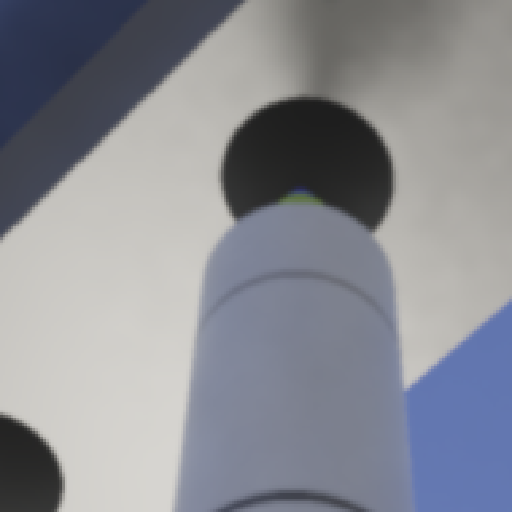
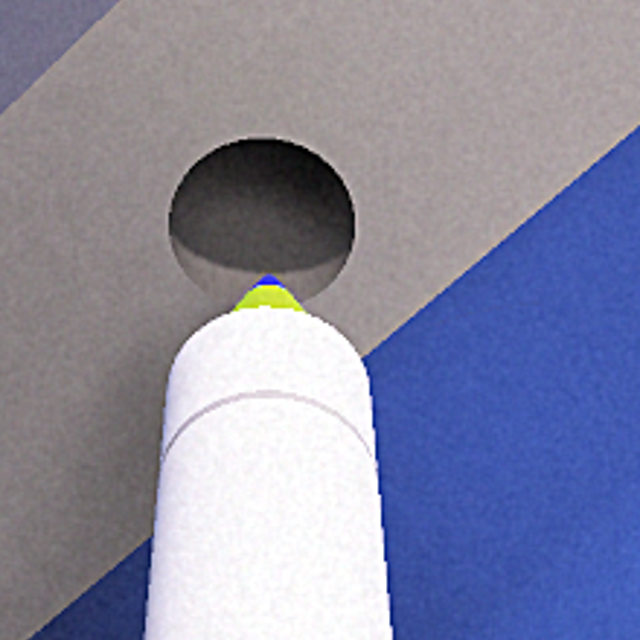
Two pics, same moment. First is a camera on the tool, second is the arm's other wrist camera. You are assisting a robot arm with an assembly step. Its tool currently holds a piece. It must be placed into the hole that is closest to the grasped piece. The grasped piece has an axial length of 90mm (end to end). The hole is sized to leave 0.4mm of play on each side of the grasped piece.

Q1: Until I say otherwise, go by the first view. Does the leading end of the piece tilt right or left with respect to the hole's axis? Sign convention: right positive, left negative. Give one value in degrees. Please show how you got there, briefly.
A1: Leading end at (300, 196)
30 mm back along its center line: (296, 393)
If it were straight, that would be at (274, 393)
The difference has a component of 22.0 px right
At about 17.38 px/mm, that's 22.0 / 17.38 = 1.3 mm
Its back end leans asin(1.3 / 30) = 2° that way, so its leading end points left
So: -2
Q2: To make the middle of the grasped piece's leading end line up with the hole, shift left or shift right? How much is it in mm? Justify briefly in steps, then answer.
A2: Leading end at (300, 196), hole at (307, 179)
Gap along the axis ≈ 6.5 mm
Pushed straight in, it lands at (304, 164)
Its miss has a component of 4.8 px left
Scale that way ≈ 13.43 px/mm
Offset = 4.8 / 13.43 = 0.4 mm
So: 0.4 mm right
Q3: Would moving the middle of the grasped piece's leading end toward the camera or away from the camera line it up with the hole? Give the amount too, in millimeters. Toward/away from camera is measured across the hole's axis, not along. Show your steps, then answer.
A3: The first view: leading end at (300, 196), hole at (307, 179)
The second view: leading end at (268, 283), hole at (262, 226)
Let g be the gap along the axis, d the offset away from the first view's camera, and s the offset to the right in the first view
s ≈ -0.4 mm
In the first view it looks 1.3 mm out along the axis: 0.37 g + 0.93 d = 1.3
In the second view it looks 3.8 mm out along the axis: 0.41 g - 0.89 d - 0.22 s = 3.8
Solving: g = 6.5 mm, d = -1.2 mm
So: 1.2 mm away
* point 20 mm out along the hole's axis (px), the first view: (293, 292)
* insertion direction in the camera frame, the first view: [-0.03, -0.48, 0.88]
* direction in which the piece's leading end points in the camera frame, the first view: [-0.07, -0.48, 0.88]
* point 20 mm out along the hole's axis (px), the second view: (275, 359)
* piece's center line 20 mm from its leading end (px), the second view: (268, 429)
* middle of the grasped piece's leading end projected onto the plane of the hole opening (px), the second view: (265, 243)
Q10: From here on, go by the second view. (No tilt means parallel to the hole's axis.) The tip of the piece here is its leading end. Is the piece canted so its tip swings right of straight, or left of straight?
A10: Right
